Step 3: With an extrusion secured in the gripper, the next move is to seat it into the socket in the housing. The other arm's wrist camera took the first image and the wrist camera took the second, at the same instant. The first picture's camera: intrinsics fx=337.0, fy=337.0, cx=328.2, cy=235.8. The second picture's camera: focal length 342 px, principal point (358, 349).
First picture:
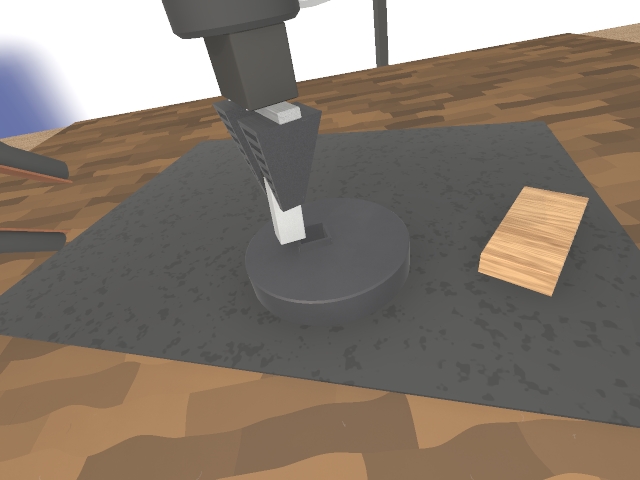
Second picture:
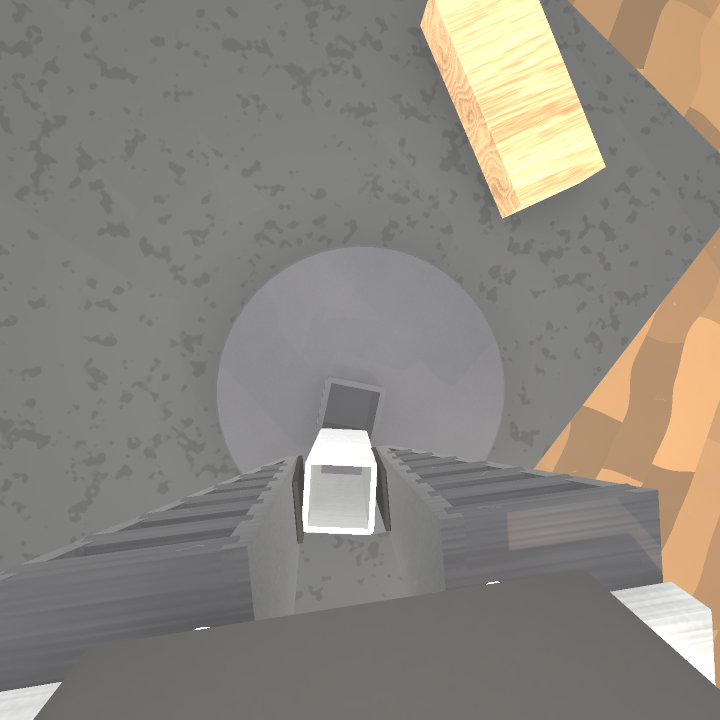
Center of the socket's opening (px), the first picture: (311, 232)
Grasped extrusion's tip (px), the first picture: (290, 235)
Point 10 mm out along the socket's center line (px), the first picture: (309, 222)
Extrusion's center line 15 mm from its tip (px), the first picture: (287, 218)
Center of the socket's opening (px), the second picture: (350, 412)
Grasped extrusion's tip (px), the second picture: (342, 453)
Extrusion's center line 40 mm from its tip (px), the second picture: (340, 486)
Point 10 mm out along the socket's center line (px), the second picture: (352, 417)
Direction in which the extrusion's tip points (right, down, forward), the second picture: [-0.03, 0.06, 1.00]
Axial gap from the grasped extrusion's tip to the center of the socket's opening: 3 mm
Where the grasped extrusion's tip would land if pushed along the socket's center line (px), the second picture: (342, 451)
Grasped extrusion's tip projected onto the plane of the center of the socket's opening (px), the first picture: (291, 238)
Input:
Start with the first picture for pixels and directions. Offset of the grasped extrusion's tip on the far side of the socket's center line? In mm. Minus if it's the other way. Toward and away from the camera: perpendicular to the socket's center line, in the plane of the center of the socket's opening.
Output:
0
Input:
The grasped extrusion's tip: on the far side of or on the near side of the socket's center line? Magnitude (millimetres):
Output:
0 mm
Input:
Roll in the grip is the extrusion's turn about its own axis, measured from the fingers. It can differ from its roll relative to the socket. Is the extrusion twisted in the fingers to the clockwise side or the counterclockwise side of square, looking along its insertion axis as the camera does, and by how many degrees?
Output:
the clockwise side, 8 degrees
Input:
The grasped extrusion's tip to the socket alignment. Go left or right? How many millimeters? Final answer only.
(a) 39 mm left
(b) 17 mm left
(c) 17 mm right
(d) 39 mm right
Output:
c
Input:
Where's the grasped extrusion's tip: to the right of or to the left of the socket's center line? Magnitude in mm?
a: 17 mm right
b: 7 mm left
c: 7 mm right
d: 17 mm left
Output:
d
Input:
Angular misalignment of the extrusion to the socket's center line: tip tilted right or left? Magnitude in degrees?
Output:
Left, 4°
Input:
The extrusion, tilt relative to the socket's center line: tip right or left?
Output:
Left
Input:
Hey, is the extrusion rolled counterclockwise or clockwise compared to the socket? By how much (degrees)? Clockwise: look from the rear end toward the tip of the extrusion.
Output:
Counterclockwise, 8°
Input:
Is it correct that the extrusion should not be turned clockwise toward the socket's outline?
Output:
No
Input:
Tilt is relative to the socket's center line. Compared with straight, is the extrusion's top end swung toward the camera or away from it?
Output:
The top end is swung away from the camera.
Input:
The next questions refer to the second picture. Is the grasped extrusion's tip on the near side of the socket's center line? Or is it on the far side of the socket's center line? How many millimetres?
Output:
Far side, 15 mm
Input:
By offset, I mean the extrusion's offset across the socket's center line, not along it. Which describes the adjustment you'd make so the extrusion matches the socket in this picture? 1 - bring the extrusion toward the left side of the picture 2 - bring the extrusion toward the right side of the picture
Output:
2
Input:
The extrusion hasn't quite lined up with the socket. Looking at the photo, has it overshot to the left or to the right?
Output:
It has overshot to the left.
